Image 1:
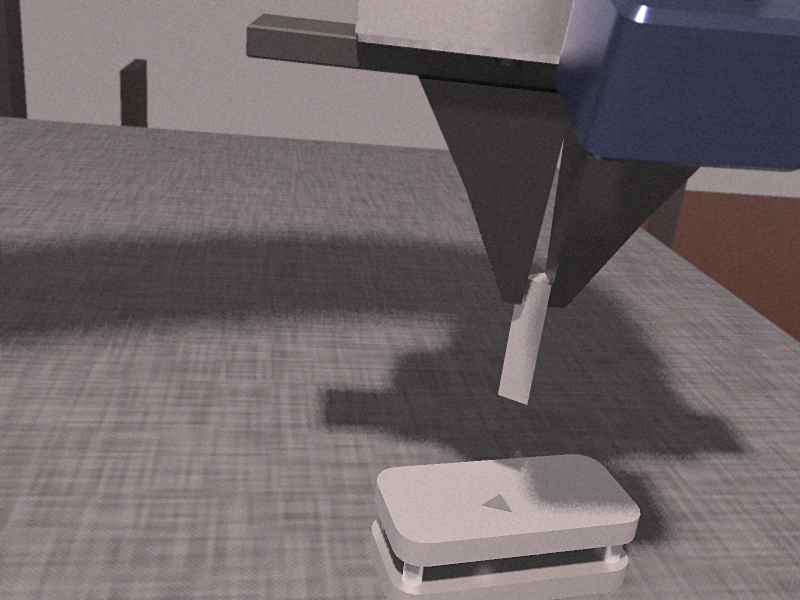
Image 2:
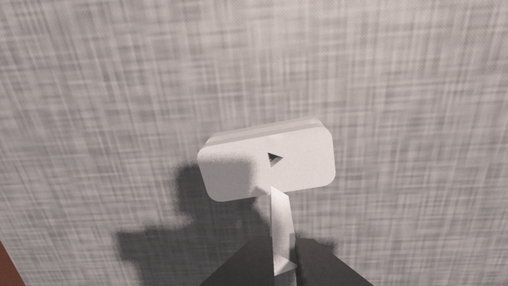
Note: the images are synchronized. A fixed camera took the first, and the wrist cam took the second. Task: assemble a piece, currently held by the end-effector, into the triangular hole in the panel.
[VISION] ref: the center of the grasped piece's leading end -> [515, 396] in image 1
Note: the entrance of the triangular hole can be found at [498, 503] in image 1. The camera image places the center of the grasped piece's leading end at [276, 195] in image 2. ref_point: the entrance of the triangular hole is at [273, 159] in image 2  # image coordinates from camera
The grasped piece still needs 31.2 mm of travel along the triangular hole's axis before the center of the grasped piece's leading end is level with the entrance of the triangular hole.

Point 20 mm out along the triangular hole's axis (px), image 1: [509, 436]
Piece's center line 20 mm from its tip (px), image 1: [529, 323]
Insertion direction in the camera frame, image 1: [-0.10, 0.92, 0.37]
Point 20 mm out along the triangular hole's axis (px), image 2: [275, 179]
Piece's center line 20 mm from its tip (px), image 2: [278, 231]
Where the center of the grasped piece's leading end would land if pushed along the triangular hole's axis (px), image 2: [273, 160]
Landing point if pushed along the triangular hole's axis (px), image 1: [497, 501]
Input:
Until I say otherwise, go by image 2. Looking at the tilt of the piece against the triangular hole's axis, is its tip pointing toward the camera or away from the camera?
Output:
Away
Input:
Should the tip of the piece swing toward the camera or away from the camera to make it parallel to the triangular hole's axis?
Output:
Toward
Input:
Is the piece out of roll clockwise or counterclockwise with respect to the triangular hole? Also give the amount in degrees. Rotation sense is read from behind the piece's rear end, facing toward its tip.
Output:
Clockwise, 13°
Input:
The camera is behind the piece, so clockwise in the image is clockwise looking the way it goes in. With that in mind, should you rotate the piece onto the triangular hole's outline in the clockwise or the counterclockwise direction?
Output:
Rotate it in the counterclockwise direction.
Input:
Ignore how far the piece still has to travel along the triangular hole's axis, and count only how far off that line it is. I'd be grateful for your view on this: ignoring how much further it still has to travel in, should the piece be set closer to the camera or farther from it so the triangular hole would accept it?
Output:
closer
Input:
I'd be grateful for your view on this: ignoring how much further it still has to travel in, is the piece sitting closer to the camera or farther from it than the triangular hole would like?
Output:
farther
